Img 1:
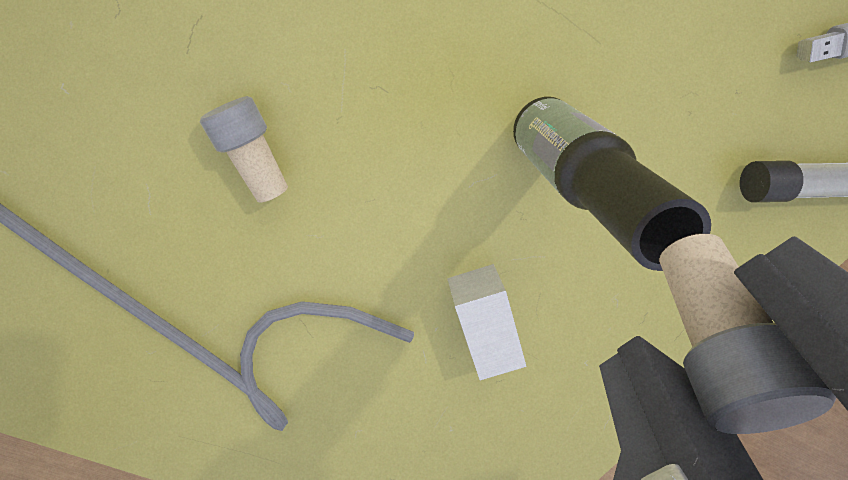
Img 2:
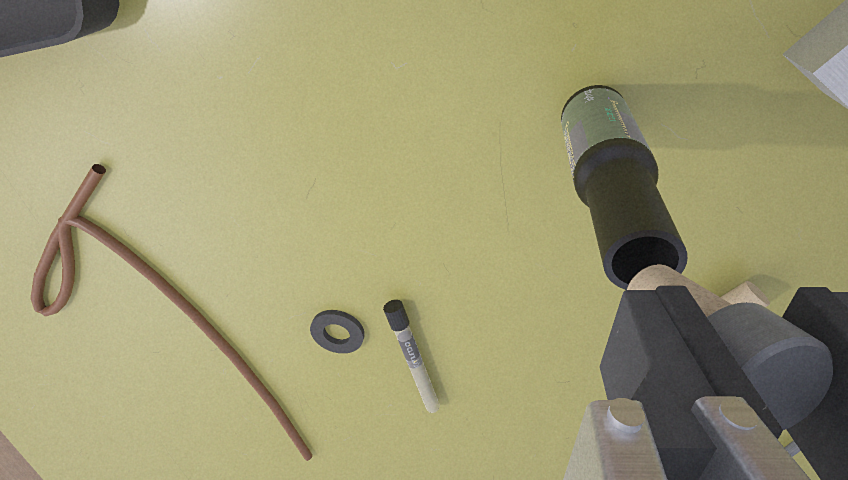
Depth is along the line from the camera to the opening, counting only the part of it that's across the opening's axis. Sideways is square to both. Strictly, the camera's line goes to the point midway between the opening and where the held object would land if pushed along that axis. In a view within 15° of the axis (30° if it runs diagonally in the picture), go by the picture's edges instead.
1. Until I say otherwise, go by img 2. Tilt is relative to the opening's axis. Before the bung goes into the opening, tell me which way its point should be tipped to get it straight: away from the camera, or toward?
Toward
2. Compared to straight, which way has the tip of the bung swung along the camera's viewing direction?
Away from the camera
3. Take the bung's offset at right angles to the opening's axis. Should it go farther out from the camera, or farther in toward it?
Farther in toward the camera, 1 mm.
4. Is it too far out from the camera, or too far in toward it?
Too far out from the camera, 1 mm.
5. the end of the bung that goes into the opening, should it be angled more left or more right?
right
